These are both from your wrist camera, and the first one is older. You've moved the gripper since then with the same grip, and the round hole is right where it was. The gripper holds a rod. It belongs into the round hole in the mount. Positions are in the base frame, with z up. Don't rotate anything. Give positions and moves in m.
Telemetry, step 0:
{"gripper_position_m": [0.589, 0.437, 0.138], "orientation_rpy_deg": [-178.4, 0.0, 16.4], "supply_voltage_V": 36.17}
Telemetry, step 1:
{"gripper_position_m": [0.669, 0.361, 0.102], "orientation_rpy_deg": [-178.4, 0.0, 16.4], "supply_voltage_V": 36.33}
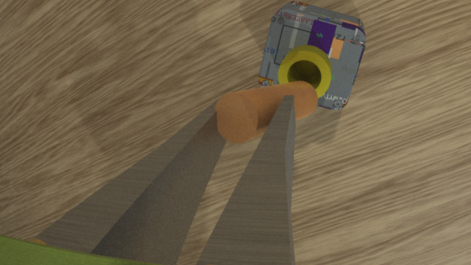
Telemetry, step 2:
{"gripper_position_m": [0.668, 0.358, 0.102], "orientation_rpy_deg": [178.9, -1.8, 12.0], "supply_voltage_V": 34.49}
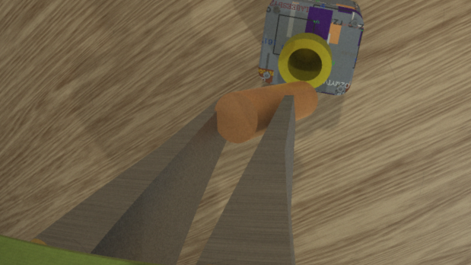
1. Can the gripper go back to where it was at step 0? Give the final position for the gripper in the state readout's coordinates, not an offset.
[0.589, 0.437, 0.138]
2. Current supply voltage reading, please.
34.49 V
